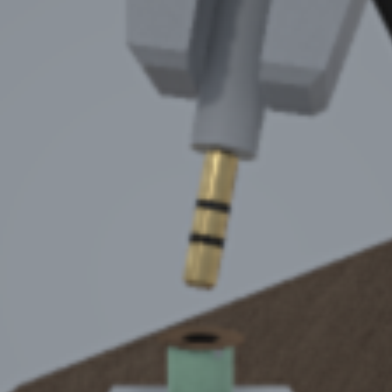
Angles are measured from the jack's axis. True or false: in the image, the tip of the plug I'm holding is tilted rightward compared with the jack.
False
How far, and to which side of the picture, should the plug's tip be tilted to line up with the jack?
10.1° to the right
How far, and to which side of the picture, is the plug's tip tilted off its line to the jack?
10.1° to the left
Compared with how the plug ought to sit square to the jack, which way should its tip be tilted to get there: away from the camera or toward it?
Away from the camera
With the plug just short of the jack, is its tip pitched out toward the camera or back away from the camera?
Out toward the camera
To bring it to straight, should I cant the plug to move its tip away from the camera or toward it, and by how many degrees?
Tip away from the camera, 16.6°
